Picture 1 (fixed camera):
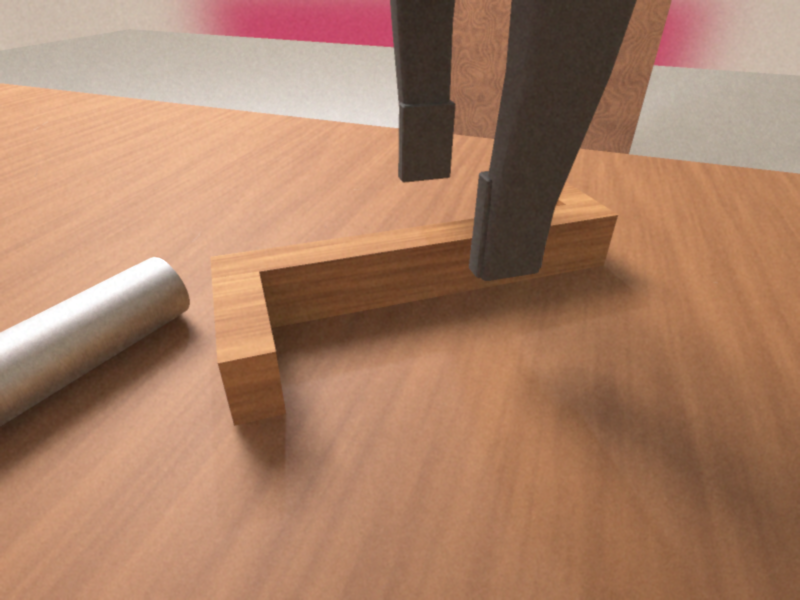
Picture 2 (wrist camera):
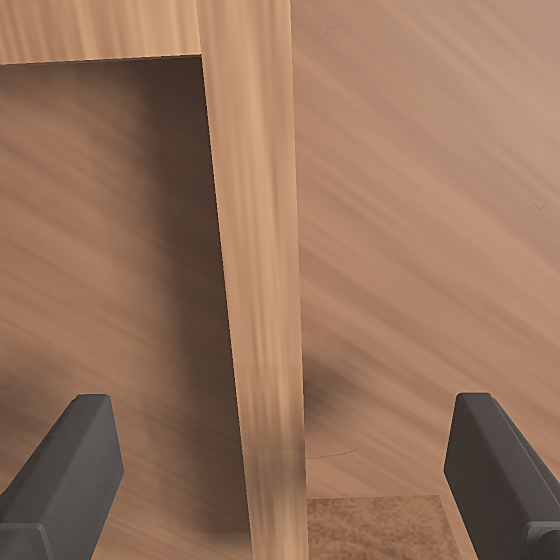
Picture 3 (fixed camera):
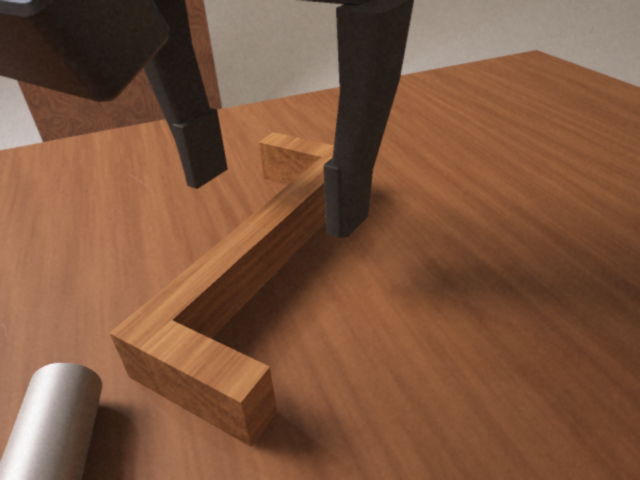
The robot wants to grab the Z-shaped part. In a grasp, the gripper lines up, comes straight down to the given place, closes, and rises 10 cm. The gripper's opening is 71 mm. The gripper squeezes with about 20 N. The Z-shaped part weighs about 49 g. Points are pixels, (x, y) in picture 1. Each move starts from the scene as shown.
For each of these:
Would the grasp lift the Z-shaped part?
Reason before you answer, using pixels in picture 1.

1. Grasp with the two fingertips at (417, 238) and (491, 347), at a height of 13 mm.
Way in: clear.
The fingers overlap it by 11 mm from their tips.
Width at the pads: 14 mm
Once gripped, the pads press on it head-on.
Weight: about 49 g
Center of mass: (429, 261), 1 mm horizontally from the middle of where it's gripped
The pads can hold that.
Answer: Yes

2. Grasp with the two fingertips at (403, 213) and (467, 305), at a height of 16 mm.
Way in: clear.
The fingers overlap it by 7 mm from their tips.
Width at the pads: 14 mm
Once gripped, the pads press on it head-on.
Weight: about 49 g
Center of mass: (429, 261), 1 mm horizontally from the middle of where it's gripped
The pads can hold that.
Answer: Yes

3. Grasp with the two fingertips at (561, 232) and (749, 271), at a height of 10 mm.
Way in: a finger hits the Z-shaped part at (570, 195).
Answer: No

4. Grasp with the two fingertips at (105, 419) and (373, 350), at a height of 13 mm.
Way in: clear.
The fingers overlap it by 10 mm from their tips.
Width at the pads: 14 mm
Once gripped, the pads press on it head-on.
Weight: about 49 g
Center of mass: (429, 261), 83 mm horizontally from the middle of where it's gripped
The pads can hold that.
Answer: Yes

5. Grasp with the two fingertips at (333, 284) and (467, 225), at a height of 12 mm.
Way in: a finger hits the Z-shaped part at (335, 261).
Answer: No
